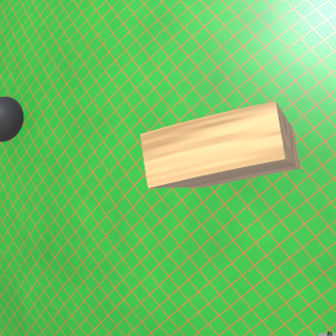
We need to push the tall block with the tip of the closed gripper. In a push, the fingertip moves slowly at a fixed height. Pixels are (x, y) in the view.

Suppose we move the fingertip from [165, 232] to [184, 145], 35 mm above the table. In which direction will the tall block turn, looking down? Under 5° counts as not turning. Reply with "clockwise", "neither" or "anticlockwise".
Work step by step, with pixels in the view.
In the view, it goes mostly up.
The center of mass is at [231, 152]. Projected to the push's height, it's at [235, 154].
The push's line passes left of the center of mass.
Pushing up, left of the center of mass, turns it clockwise.
Answer: clockwise
